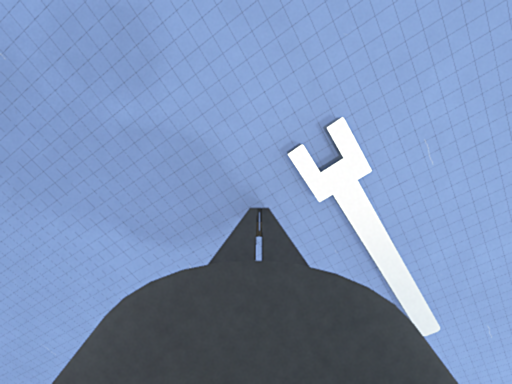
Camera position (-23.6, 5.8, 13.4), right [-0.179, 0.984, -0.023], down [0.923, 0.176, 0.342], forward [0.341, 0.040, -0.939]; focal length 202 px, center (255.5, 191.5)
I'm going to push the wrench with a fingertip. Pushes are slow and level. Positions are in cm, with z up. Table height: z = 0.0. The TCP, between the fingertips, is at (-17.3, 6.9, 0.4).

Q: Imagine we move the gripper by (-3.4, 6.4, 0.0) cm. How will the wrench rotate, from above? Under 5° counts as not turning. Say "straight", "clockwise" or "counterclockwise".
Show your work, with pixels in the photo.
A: The push goes from (259, 214) to (362, 184).
In the photo, it goes mostly right.
The center of mass is at (374, 240).
The push's line passes above the center of mass.
Pushing right, above the center of mass, turns it clockwise.
Answer: clockwise

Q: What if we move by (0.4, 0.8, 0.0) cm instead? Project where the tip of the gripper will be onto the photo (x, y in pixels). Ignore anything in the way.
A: (269, 220)

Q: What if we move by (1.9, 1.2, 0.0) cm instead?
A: (269, 239)

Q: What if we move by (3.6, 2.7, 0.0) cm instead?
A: (284, 261)
